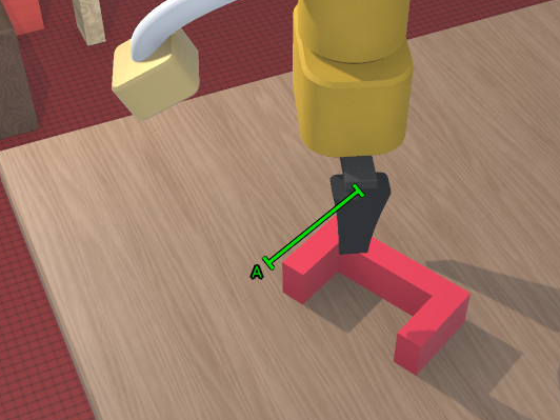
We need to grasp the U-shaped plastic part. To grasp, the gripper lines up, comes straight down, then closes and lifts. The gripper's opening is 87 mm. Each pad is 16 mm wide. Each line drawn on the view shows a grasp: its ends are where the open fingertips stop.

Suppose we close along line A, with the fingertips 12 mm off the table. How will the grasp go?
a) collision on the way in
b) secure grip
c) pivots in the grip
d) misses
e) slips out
d
